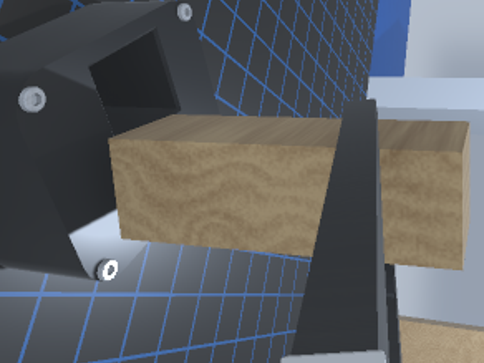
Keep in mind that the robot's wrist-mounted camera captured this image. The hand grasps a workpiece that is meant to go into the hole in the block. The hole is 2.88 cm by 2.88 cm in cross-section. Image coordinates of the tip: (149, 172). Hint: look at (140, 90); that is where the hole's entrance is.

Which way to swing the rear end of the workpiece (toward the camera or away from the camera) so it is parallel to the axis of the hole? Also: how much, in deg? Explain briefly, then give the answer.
If it were straight, the workpiece would be seen about 52° from end-on
It's seen about 53° from end-on
Its rear end leans 53 - 52 = 1° away from the camera, so its tip points toward the camera
Answer: Toward, 1°

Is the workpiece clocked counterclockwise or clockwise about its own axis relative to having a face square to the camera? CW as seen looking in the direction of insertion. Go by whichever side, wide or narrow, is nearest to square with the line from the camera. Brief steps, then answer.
Across its tip, its midline runs from (143, 125) to (154, 217)
Square to the camera, that would run from (155, 124) to (142, 221)
So it's rolled about 21° counterclockwise
Answer: Counterclockwise

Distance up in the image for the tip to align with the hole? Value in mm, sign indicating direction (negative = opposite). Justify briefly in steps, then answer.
Tip at (149, 172), hole at (140, 90)
Gap along the axis ≈ 8.1 mm
Pushed straight in, it lands at (126, 170)
Its miss has a component of 80.9 px down in the image
Scale that way ≈ 3.3 px/mm
Offset = 80.9 / 3.3 = 24.5 mm
Answer: 24.5

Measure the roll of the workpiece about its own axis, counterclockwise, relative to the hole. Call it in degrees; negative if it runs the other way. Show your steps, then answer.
Across its tip, its midline runs from (143, 125) to (154, 217)
Matched to the hole, that would run from (134, 130) to (162, 210)
So it's rolled about 16° clockwise
Answer: -16

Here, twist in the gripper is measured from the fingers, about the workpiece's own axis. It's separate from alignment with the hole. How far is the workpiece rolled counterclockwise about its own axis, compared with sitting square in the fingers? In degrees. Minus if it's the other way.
-22

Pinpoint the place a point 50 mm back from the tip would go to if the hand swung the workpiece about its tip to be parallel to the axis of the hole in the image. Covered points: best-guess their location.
(306, 183)
